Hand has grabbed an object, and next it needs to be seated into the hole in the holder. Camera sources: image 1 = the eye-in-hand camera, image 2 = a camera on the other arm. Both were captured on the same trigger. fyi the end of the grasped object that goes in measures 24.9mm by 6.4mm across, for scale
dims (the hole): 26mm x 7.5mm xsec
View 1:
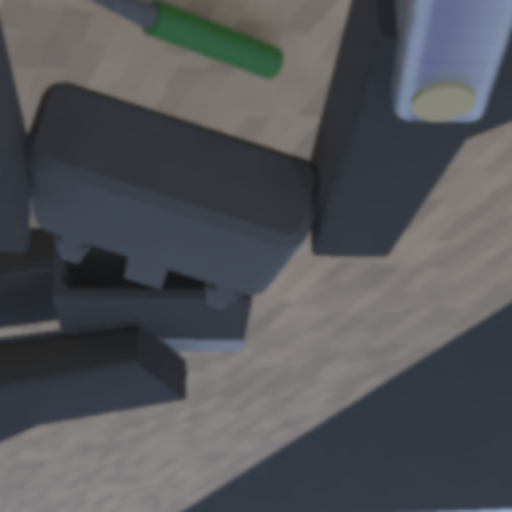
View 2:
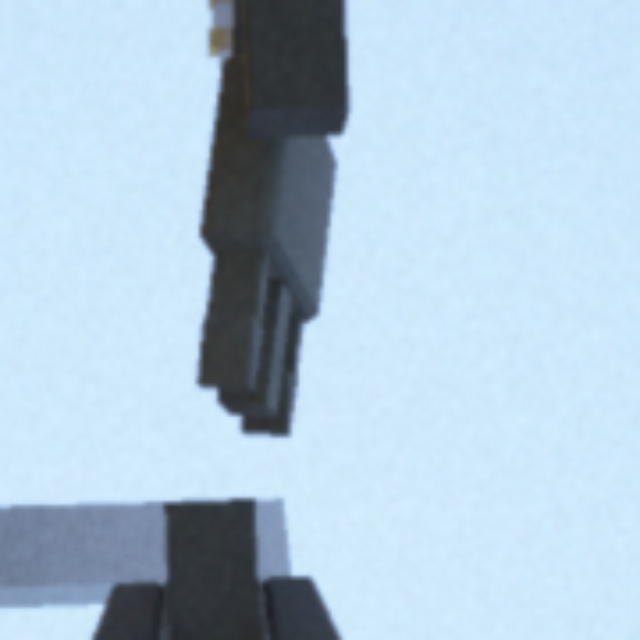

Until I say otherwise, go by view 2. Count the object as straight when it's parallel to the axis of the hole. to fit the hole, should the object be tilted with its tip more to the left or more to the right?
right
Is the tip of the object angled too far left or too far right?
Too far left
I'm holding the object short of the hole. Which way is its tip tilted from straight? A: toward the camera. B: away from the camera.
A
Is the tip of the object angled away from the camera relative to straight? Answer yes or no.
no
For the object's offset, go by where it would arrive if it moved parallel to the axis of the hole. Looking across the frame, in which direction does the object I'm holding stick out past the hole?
To the right.
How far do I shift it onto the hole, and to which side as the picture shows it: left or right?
5 mm to the left
